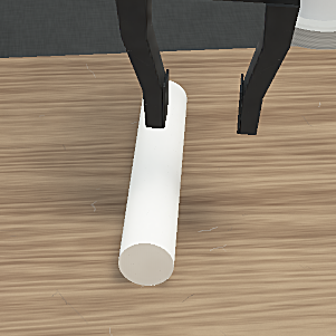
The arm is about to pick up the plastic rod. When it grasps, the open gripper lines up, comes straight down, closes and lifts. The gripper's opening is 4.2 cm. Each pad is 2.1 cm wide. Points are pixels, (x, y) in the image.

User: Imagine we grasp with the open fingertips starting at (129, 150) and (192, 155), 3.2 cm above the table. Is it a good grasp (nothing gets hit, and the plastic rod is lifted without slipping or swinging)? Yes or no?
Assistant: No
